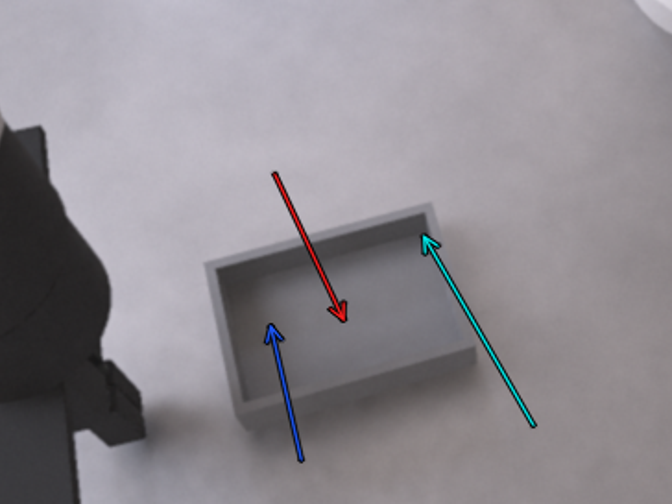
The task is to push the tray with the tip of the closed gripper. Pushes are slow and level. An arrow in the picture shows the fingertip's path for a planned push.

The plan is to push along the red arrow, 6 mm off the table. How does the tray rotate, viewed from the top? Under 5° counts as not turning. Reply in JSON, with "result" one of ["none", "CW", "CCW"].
{"result": "none"}
